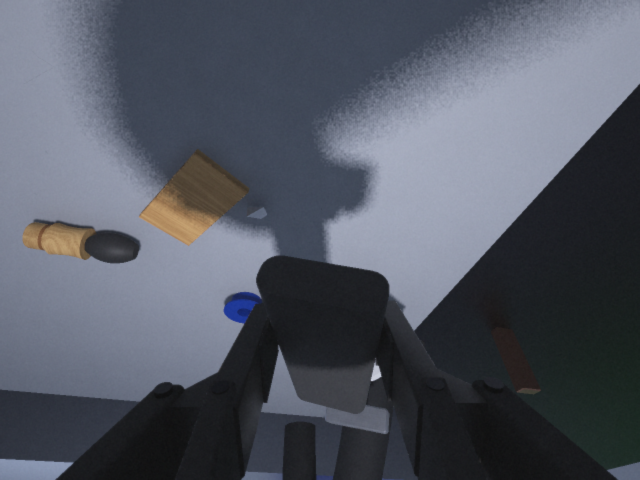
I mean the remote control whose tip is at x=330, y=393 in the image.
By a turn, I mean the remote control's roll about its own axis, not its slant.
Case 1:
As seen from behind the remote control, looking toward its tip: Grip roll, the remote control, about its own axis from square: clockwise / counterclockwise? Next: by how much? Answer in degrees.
15° clockwise
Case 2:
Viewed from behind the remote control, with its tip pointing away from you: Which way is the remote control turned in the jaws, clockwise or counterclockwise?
clockwise
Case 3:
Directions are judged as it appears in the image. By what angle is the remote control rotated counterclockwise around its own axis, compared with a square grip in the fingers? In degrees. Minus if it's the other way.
-15
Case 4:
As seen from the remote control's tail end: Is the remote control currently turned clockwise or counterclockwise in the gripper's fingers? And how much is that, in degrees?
15° clockwise
